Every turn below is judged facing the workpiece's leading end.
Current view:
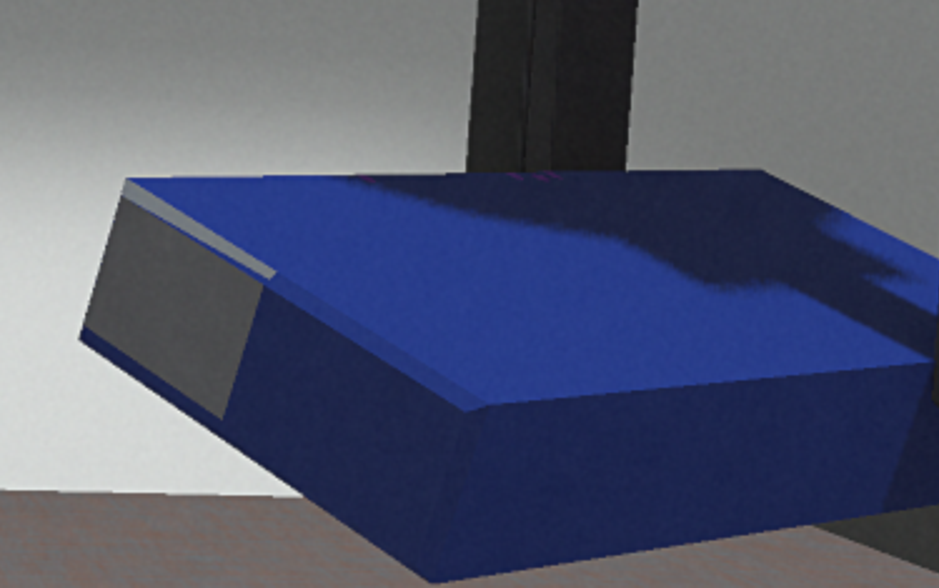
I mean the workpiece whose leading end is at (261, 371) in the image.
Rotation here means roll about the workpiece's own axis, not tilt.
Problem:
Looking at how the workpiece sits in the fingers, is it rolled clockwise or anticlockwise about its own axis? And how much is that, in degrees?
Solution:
clockwise, 16°
